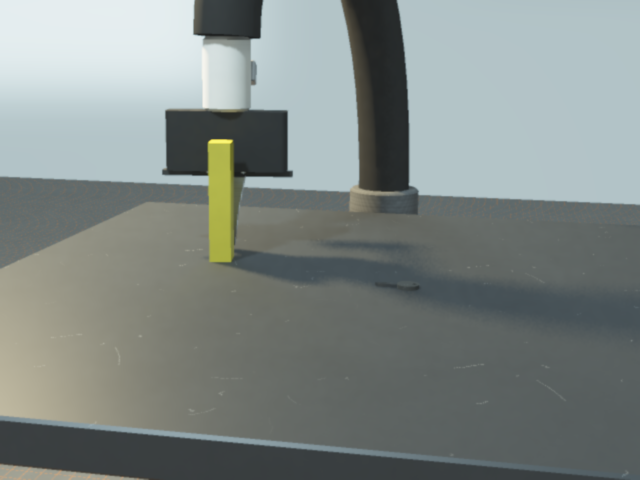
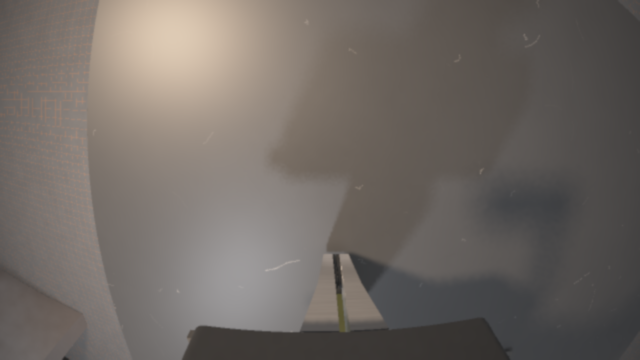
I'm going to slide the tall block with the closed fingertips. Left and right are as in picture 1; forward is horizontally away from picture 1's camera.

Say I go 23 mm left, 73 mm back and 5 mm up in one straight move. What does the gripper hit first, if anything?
The tall block
